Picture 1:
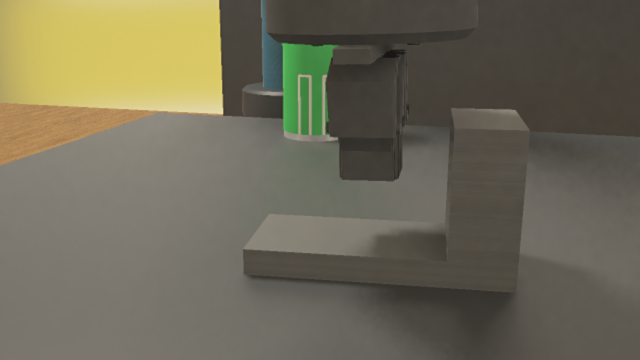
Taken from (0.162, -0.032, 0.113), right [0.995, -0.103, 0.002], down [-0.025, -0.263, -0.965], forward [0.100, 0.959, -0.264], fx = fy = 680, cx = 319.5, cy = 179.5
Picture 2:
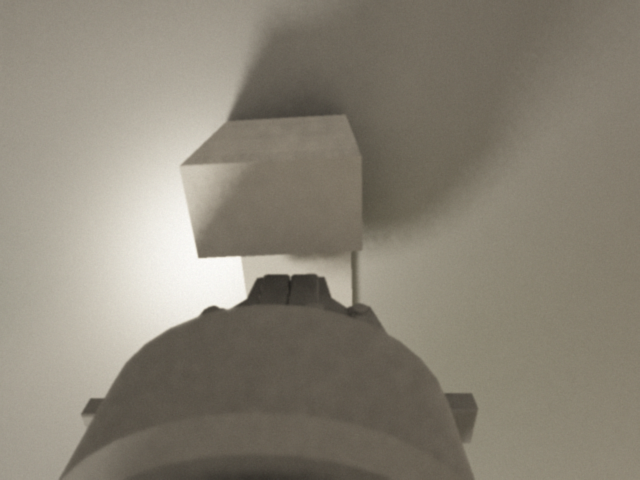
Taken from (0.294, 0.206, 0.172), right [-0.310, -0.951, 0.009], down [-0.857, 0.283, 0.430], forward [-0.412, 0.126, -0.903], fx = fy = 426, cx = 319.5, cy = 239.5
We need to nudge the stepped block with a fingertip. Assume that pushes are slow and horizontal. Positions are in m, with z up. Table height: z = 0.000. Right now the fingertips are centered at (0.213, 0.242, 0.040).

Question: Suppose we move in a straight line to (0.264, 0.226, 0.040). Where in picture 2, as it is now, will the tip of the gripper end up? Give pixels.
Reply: (286, 159)

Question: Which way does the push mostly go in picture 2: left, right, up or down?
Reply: up

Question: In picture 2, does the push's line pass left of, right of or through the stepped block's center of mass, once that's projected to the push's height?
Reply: Through it

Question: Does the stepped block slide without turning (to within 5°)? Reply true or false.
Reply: true

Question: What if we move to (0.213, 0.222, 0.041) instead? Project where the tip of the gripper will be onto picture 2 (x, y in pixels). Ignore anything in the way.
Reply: (345, 289)

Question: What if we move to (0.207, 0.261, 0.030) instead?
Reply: (254, 313)

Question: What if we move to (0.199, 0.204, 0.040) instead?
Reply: (400, 305)

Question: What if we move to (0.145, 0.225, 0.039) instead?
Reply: (383, 416)

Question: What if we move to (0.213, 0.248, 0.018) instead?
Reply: (280, 276)

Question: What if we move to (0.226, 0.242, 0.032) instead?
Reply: (281, 262)

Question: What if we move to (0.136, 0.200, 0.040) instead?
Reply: (443, 418)
